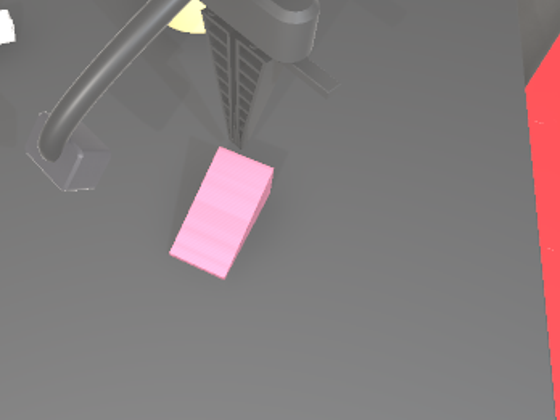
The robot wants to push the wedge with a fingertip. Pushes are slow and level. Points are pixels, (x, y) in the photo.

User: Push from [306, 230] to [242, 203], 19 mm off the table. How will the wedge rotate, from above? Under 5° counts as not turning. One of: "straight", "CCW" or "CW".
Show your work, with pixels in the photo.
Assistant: In the photo, it goes mostly left.
The center of mass is at [228, 203]. Projected to the push's height, it's at [228, 197].
The push's line passes through the center of mass.
Pushing left, through the center of mass, slides it with almost no turn.
Answer: straight
